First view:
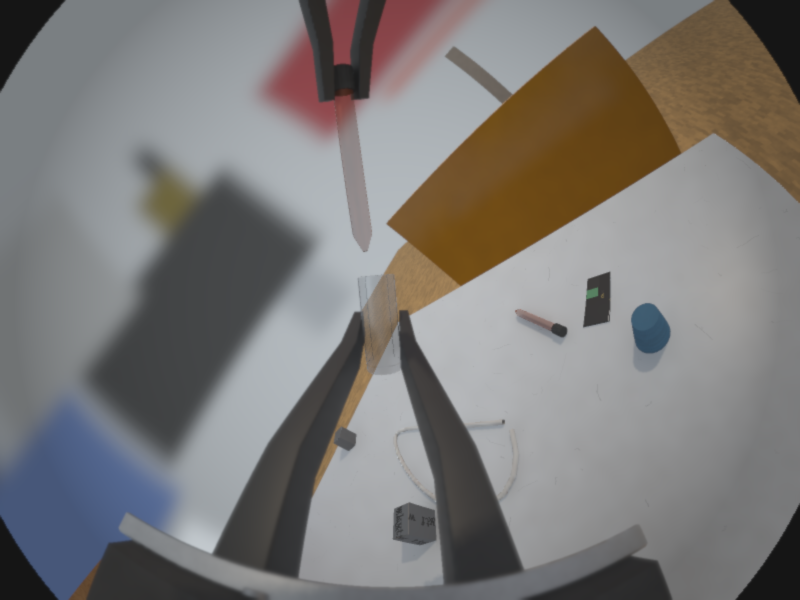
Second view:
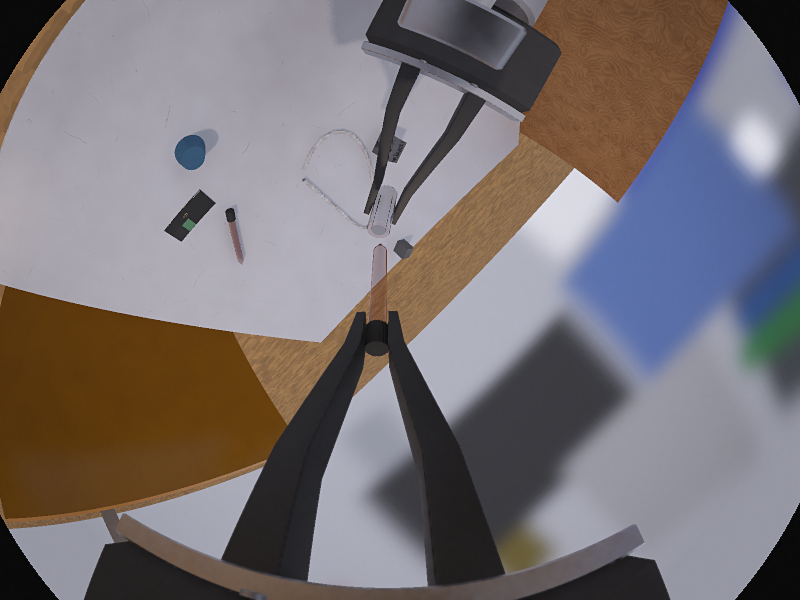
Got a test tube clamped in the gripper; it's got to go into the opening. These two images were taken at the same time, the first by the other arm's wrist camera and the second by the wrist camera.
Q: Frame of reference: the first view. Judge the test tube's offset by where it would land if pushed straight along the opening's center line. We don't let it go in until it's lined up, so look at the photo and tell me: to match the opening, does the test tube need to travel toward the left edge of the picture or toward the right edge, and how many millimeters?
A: Toward the right edge, 4 mm

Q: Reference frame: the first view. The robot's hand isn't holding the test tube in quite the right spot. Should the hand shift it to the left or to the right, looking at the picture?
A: It should shift it to the right.

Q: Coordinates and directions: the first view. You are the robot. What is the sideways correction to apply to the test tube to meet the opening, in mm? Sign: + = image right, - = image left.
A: +4 mm

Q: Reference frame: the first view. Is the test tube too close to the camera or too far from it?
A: Too far

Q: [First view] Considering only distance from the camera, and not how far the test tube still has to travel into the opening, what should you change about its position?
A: Move it closer to the camera

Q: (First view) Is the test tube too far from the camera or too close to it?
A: Too far from the camera, by 2 mm.

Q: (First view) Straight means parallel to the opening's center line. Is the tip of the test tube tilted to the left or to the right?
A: The tip is tilted to the right.

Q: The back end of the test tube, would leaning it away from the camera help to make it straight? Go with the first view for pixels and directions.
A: Yes
